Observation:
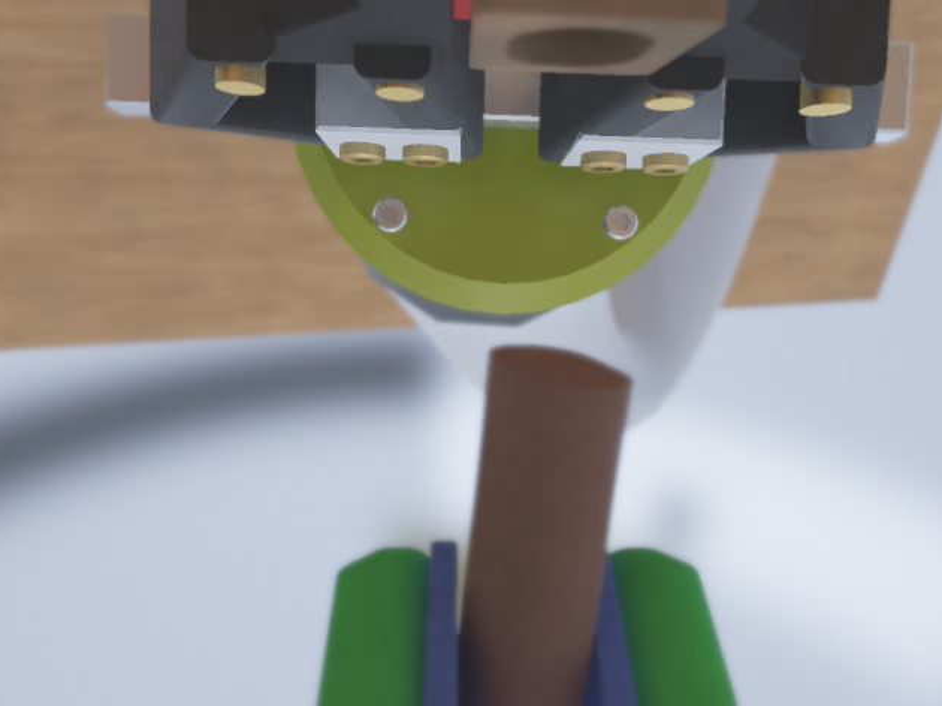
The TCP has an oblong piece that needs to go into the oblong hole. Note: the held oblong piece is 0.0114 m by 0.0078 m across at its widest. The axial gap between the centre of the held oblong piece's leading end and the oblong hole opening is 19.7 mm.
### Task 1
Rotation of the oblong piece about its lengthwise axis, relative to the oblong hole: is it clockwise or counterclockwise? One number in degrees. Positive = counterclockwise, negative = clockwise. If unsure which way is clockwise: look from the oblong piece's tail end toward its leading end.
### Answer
-22
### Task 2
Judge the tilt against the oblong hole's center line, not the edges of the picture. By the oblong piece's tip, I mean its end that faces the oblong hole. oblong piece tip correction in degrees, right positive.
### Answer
-4
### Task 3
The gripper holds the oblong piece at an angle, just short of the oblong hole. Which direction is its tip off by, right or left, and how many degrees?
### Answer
Right, 4 degrees
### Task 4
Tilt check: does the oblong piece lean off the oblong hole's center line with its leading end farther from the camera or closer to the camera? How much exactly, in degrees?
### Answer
closer, 1°
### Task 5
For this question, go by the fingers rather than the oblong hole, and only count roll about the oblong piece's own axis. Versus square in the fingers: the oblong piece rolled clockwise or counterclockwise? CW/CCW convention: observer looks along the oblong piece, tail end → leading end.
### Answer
clockwise
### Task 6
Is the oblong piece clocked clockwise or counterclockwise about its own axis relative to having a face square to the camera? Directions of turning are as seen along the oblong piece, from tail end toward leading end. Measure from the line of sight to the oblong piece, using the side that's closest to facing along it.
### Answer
clockwise
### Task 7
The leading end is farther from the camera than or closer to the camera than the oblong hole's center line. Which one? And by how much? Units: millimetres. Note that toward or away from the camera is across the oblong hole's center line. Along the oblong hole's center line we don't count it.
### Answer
closer, 0.3 mm
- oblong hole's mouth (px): [576, 49]
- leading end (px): [557, 364]
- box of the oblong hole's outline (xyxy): [505, 27, 654, 67]
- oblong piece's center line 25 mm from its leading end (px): [515, 690]
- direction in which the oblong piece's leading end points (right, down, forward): [0.10, -0.97, -0.22]
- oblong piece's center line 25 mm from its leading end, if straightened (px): [538, 697]
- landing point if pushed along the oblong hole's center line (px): [576, 48]
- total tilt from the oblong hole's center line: 4°
